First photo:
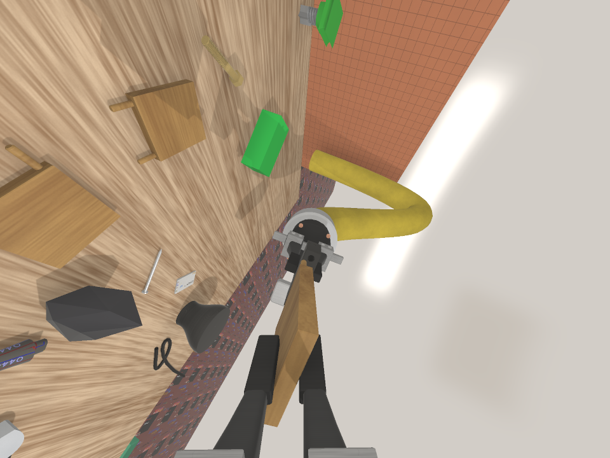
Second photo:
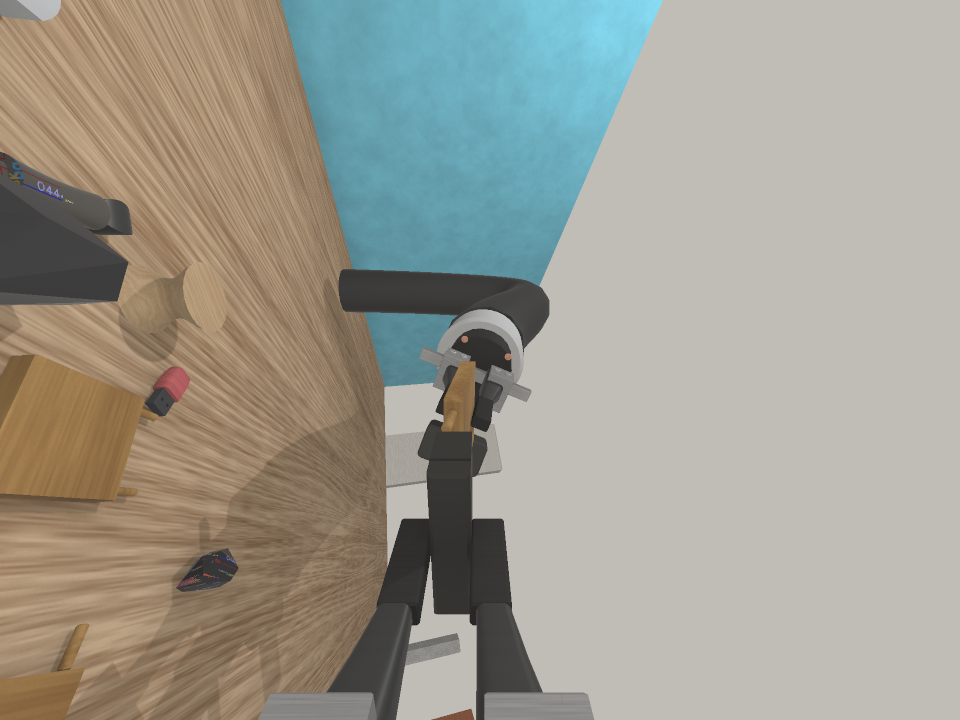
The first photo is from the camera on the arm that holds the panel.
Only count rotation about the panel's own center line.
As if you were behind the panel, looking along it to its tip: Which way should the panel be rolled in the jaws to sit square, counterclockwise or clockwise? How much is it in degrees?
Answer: counterclockwise, 20°
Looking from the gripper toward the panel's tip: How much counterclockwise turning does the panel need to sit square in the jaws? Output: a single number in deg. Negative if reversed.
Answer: 20
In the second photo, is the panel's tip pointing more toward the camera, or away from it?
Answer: toward
